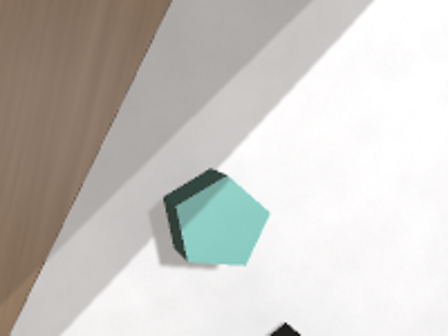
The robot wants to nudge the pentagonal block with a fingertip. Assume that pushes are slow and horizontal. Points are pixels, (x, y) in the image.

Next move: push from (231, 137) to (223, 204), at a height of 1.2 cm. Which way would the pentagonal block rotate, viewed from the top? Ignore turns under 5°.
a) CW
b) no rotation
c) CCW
b
